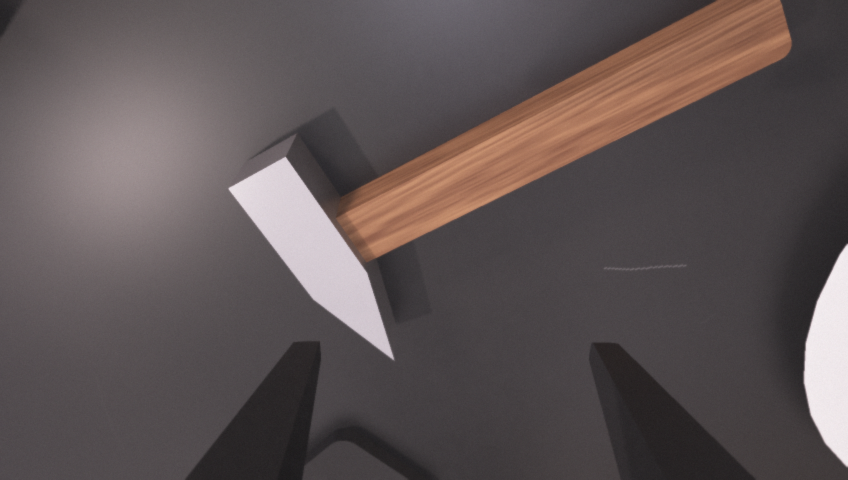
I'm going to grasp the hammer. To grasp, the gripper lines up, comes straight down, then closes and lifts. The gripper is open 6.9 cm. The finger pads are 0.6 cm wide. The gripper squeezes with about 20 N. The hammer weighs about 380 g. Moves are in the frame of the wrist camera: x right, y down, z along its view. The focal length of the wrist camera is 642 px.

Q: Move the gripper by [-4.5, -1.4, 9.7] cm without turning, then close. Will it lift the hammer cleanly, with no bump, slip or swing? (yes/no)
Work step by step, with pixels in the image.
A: Open fingertips: [248, 274] and [417, 275]
Their height above the table: 0.7 cm
Way in: clear.
The fingers overlap it by 1.7 cm from their tips.
Width at the pads: 2.7 cm
Once gripped, the pads press on it about 10° from head-on.
Weight: about 380 g
Center of mass: [343, 229], 2.3 cm horizontally from the middle of where it's gripped
The pads can hold that.
Answer: yes
